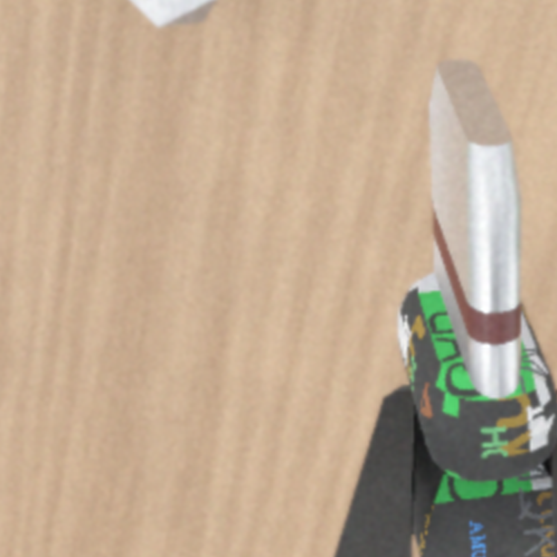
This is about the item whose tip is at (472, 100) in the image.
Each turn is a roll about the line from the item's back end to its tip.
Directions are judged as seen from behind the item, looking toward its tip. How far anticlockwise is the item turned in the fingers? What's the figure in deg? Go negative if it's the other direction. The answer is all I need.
-11
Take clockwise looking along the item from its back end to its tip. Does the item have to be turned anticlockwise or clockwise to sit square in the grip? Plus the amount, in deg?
anticlockwise, 11 degrees
